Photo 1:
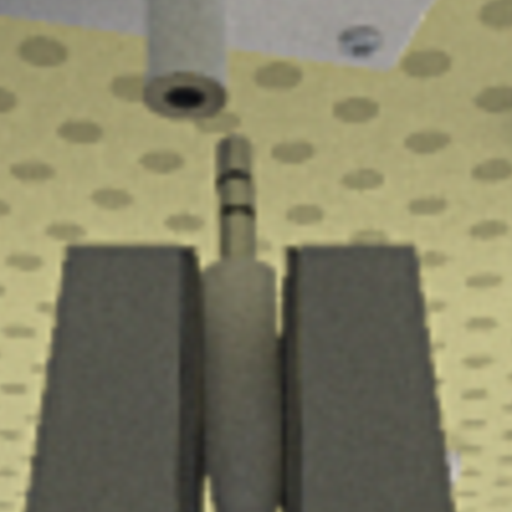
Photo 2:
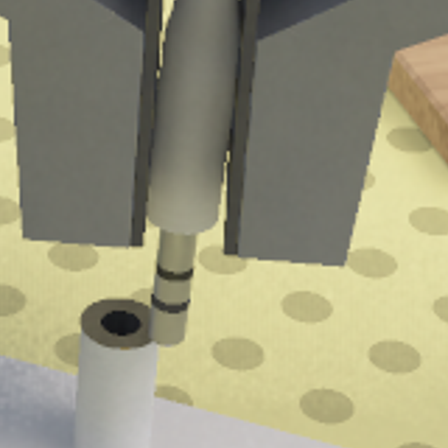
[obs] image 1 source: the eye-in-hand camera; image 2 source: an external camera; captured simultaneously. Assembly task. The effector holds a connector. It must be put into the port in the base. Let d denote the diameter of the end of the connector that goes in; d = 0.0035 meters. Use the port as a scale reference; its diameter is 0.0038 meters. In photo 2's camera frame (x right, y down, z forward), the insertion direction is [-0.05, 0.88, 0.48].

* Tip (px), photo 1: [233, 141]
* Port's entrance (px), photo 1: [185, 97]
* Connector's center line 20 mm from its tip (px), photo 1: [240, 336]
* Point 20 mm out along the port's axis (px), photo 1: [184, 297]
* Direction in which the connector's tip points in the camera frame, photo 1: [-0.04, -0.92, 0.40]
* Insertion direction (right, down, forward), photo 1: [-0.01, -0.93, 0.38]
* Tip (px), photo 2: [165, 338]
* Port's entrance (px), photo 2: [121, 323]
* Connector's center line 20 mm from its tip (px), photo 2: [188, 156]
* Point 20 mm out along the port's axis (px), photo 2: [135, 146]
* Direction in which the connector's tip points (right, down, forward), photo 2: [-0.07, 0.89, 0.46]
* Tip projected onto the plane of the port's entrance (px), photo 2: [164, 356]
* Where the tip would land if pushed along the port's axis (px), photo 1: [233, 122]

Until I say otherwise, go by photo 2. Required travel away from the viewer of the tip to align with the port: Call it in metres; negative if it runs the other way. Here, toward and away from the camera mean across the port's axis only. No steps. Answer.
0.004

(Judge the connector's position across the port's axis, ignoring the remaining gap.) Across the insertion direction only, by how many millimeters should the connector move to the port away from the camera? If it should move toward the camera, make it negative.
+4 mm

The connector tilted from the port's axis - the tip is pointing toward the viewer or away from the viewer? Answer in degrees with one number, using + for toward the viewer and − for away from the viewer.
1

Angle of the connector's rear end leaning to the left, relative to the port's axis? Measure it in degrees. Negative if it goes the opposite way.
-1

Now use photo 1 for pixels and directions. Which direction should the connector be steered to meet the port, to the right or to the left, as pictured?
It should be steered to the left.

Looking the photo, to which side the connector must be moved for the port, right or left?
Left
